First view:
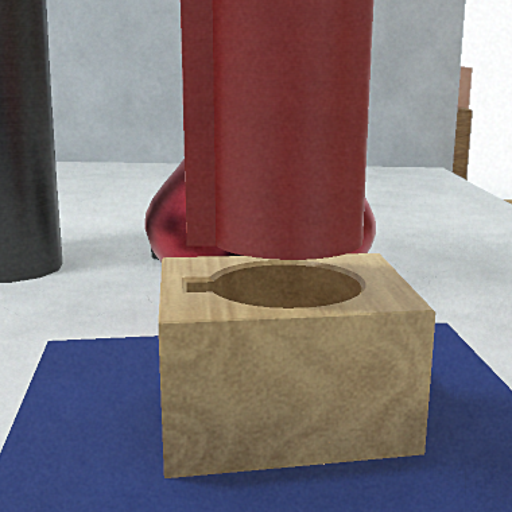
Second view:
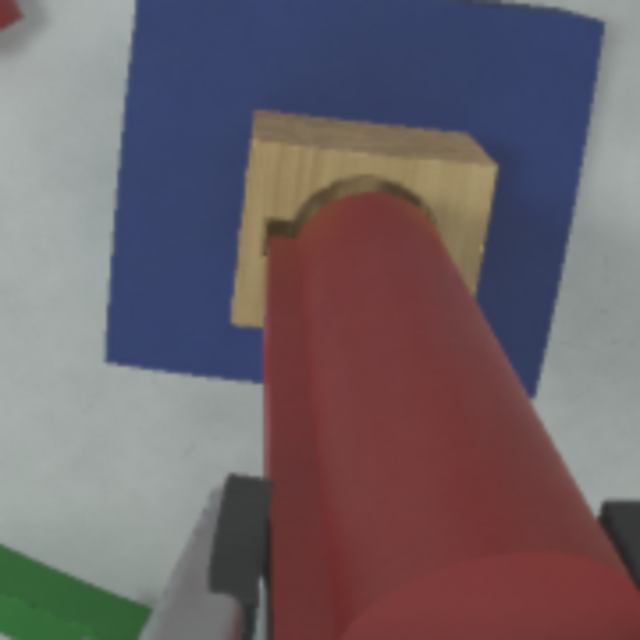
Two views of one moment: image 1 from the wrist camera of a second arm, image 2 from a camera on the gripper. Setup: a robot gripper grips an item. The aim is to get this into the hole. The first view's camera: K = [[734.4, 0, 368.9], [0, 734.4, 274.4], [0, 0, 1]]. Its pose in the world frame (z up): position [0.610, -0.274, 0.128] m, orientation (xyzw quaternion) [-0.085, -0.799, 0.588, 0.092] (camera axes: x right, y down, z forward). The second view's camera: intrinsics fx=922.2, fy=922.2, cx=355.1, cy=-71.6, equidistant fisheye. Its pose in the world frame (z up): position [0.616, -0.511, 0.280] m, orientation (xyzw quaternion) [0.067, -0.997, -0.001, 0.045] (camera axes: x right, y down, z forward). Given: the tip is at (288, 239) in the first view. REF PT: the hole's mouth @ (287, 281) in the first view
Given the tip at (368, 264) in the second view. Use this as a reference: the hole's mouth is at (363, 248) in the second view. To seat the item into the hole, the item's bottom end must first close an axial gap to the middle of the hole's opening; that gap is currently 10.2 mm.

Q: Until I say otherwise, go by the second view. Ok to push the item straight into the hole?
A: Yes. It's lined up and straight, so push it straight in.
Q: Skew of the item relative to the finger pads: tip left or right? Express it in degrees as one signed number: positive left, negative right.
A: 4.3
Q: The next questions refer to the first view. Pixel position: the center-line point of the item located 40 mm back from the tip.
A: (291, 58)
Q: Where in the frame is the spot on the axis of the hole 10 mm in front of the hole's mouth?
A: (288, 240)
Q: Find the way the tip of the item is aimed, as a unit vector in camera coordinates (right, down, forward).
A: [-0.05, 0.96, 0.29]
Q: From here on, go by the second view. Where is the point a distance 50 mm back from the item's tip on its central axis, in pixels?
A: (397, 365)
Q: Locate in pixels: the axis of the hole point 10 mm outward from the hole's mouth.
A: (367, 264)
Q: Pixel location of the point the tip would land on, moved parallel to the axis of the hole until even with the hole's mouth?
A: (363, 248)
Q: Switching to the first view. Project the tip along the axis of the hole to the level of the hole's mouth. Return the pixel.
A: (287, 281)
